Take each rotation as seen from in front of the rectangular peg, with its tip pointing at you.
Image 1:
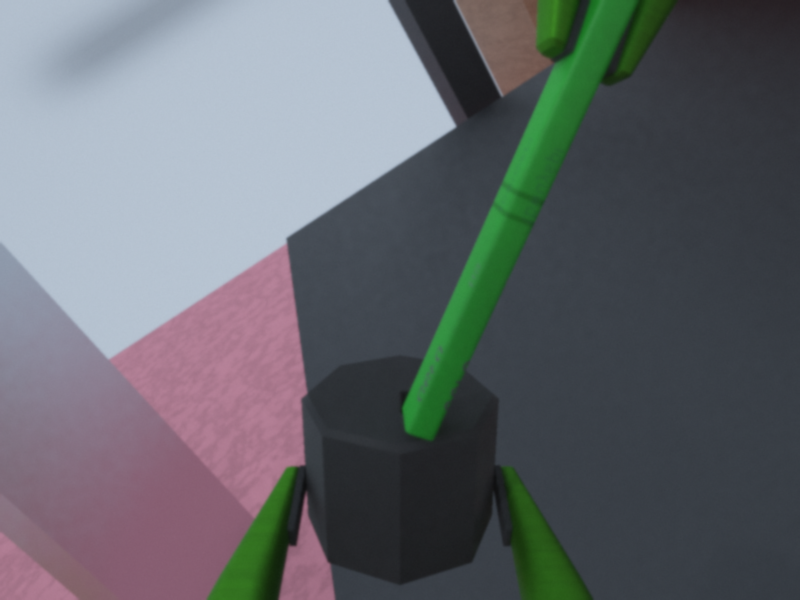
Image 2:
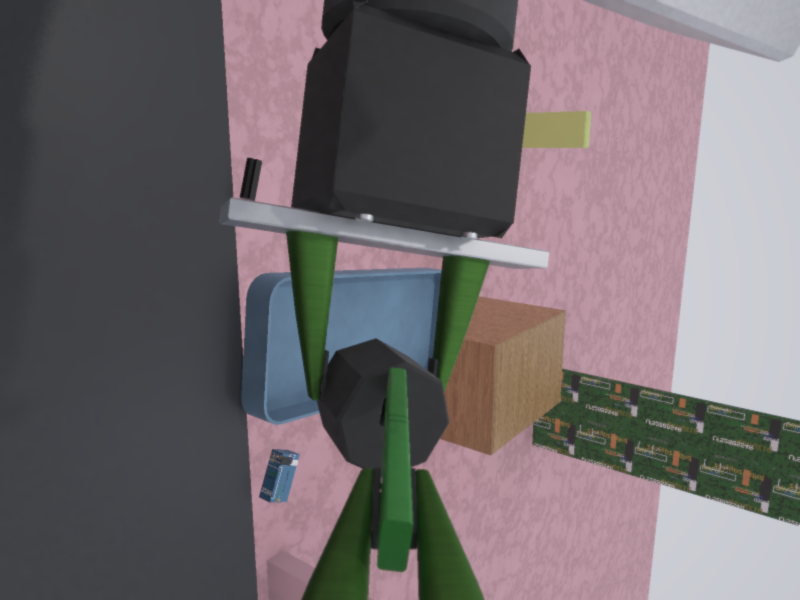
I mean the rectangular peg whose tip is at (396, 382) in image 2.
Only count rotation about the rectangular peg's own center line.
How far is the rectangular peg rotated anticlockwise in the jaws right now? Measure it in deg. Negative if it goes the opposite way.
7

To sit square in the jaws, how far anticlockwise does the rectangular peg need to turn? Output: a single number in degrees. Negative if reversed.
-7
